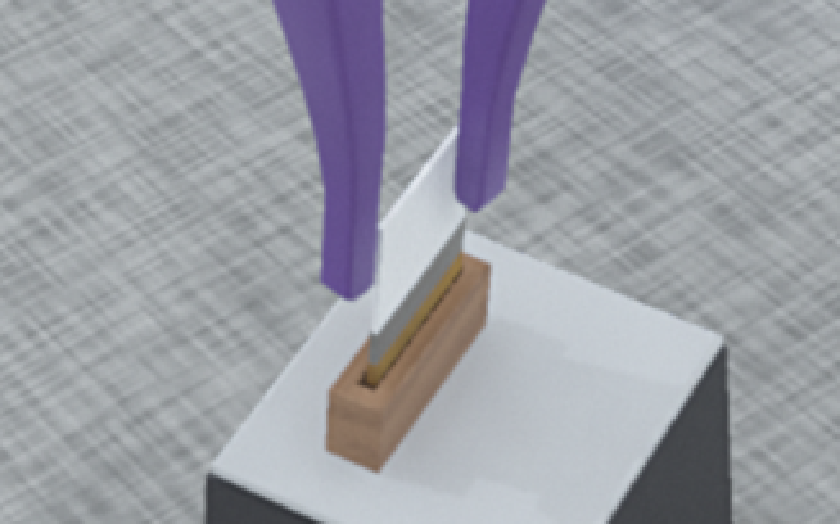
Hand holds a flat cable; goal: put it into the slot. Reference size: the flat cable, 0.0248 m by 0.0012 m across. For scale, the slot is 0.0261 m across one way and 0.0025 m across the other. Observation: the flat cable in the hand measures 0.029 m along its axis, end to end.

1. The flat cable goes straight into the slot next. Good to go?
Yes. It's lined up and straight, so push it straight in.
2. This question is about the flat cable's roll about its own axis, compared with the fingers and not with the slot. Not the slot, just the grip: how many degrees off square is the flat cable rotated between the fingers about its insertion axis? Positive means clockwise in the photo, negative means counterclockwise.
-15°
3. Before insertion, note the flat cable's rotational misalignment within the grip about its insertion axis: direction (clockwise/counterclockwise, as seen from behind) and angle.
Counterclockwise, 15°
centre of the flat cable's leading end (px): (415, 324)
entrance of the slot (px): (411, 323)
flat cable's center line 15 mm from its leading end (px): (420, 247)
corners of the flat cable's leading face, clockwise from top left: (453, 265), (461, 268), (375, 385), (367, 382)
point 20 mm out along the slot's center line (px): (419, 219)
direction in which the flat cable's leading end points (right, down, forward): [-0.05, 0.70, 0.71]
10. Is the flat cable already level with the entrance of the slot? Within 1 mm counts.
yes
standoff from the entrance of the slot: 0.2 mm
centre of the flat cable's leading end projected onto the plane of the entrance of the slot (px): (415, 325)
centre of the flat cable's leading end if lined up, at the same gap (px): (411, 322)
